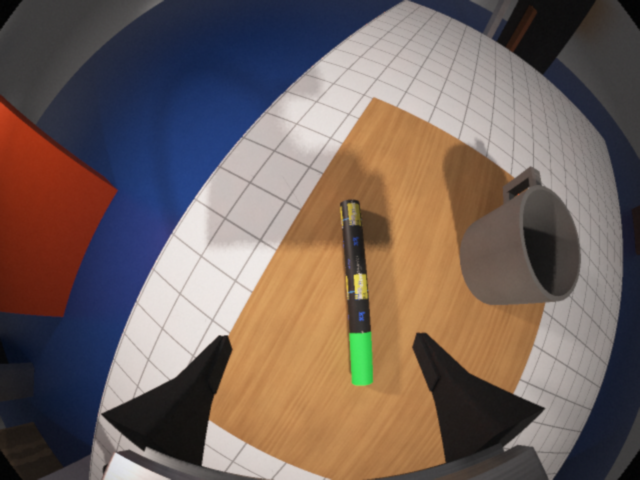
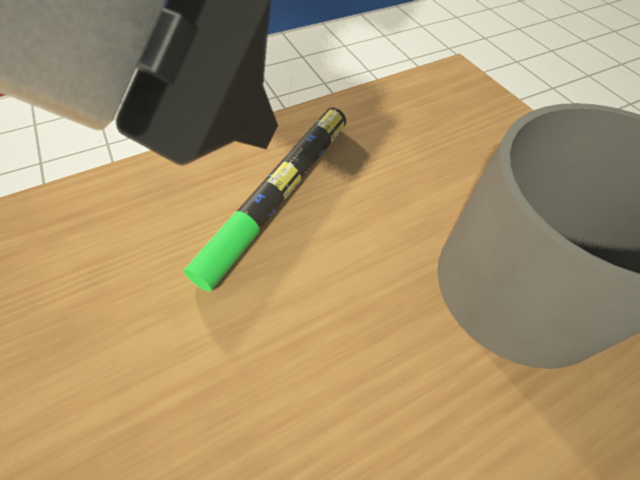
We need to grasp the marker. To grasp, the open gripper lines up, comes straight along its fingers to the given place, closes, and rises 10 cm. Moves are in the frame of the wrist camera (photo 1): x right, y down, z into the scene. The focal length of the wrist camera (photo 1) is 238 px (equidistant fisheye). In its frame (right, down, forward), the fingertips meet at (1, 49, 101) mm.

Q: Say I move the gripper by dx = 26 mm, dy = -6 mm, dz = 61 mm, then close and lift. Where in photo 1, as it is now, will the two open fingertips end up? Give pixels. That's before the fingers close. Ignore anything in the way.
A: (295, 301) and (416, 297)

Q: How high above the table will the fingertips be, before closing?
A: 16 mm

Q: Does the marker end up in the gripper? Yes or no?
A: No
